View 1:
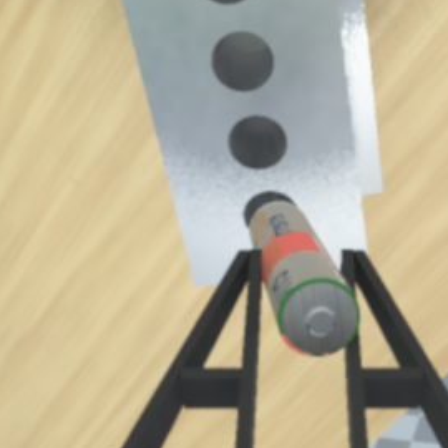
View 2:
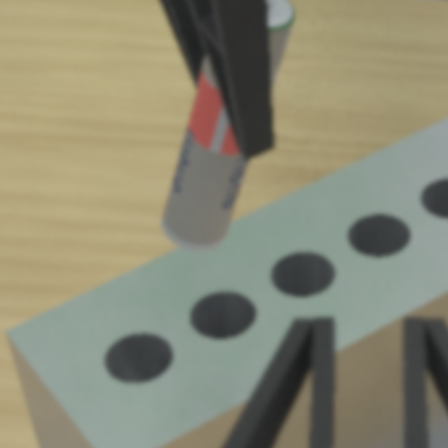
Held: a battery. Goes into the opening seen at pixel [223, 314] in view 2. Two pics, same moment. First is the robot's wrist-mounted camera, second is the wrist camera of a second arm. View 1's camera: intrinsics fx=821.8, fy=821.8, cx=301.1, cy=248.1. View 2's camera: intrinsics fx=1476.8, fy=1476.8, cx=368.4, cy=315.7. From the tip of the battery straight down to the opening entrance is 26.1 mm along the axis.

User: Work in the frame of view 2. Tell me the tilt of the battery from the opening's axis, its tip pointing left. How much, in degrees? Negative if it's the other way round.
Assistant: 18

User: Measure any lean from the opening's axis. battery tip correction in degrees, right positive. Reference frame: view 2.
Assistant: 18

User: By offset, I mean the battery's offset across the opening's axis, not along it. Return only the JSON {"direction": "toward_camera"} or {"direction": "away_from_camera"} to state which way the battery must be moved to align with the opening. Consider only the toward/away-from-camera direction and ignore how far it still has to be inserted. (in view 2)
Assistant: {"direction": "away_from_camera"}

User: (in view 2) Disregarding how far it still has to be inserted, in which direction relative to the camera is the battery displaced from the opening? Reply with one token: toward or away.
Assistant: toward

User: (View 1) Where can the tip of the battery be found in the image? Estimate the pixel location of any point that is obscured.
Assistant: (278, 230)

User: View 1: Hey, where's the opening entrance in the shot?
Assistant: (257, 143)

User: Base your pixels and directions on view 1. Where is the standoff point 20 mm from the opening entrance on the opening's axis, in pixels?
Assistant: (252, 190)

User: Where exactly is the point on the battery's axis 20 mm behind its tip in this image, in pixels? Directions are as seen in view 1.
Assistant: (293, 263)

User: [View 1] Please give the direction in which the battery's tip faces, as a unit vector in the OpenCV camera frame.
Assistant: [-0.14, -0.27, 0.95]

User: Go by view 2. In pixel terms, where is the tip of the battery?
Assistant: (193, 229)

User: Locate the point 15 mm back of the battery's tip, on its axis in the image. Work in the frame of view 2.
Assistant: (213, 159)

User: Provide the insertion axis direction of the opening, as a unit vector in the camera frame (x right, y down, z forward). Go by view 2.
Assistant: [0.02, 0.69, 0.72]

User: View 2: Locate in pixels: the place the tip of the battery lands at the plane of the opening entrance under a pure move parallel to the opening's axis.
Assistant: (209, 341)

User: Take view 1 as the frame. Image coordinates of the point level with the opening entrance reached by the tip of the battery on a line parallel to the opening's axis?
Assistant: (281, 163)
